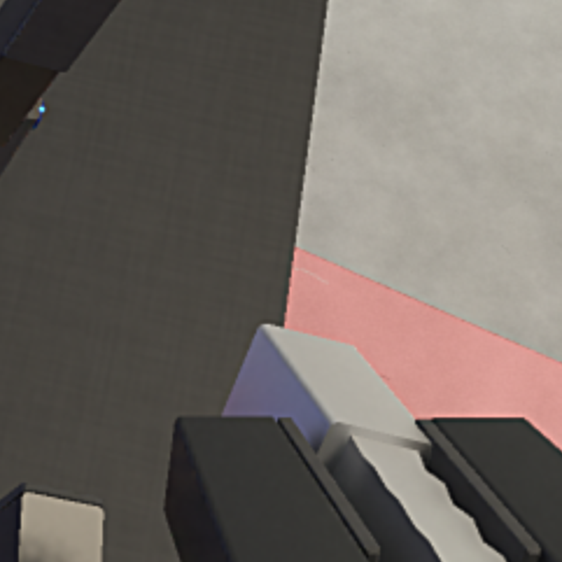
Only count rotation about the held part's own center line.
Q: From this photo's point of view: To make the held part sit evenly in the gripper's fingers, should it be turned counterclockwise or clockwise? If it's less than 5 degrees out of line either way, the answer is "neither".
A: counterclockwise
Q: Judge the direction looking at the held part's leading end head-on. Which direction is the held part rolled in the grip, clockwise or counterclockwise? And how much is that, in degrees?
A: 14.2 degrees counterclockwise
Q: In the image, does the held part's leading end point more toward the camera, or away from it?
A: away
